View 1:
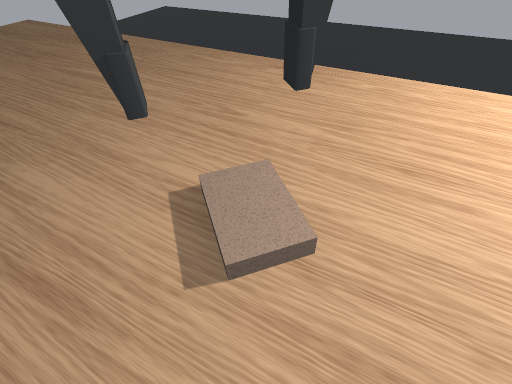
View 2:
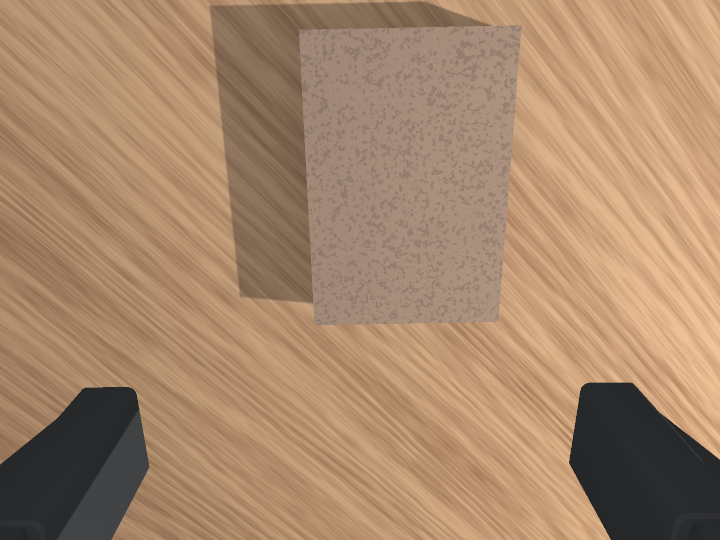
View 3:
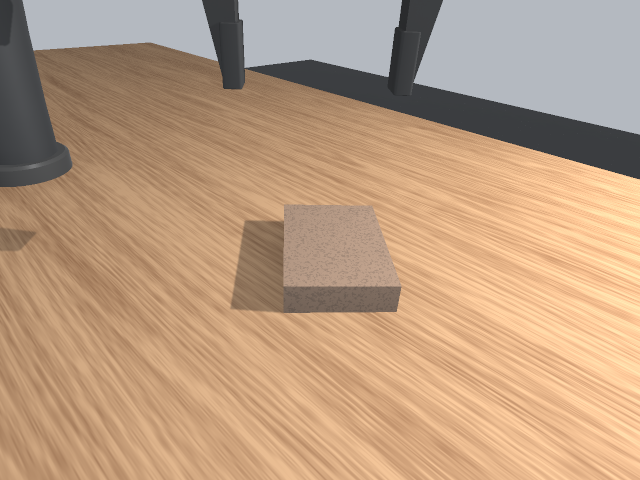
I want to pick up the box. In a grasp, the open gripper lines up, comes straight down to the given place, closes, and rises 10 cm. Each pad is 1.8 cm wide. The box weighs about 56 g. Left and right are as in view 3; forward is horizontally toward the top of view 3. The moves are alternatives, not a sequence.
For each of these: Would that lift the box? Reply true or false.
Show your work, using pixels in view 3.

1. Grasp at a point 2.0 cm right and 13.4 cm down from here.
Open fingertips: (278, 271) and (392, 272)
Their height above the table: 1.0 cm
Way in: clear.
The fingers overlap it by 1.3 cm from their tips.
Width at the pads: 8.0 cm
Once gripped, the pads press on it head-on.
Weight: about 56 g
Center of mass: (333, 252), 2.5 cm horizontally from the middle of where it's gripped
The pads can hold that.
Answer: true

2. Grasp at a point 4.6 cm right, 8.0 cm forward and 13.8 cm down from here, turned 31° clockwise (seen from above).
Open fingertips: (319, 212) and (405, 237)
Their height above the table: 0.7 cm
Way in: clear.
The fingers overlap it by 1.7 cm from their tips.
They meet a corner or a slope.
That's too steep for friction to hold.
Answer: false

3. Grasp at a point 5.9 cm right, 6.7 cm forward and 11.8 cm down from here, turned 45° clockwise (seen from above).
Open fingertips: (341, 197) and (422, 232)
Their height above the table: 2.6 cm
Way in: clear.
Between the pads: nothing. They close 0.2 cm short of it.
Answer: false

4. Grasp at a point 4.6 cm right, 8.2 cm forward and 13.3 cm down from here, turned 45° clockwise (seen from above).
Open fingertips: (326, 203) and (401, 237)
Their height above the table: 1.1 cm
Way in: clear.
The fingers overlap it by 1.3 cm from their tips.
They meet a corner or a slope.
That's too steep for friction to hold.
Answer: false

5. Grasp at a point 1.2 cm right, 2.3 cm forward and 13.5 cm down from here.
Open fingertips: (270, 254) and (377, 255)
Their height above the table: 1.0 cm
Way in: a finger hits the box at (387, 247).
Answer: false

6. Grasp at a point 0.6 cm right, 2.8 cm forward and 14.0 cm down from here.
Open fingertips: (263, 256) and (369, 257)
Their height above the table: 0.4 cm
Way in: a finger hits the box at (375, 244).
Answer: false
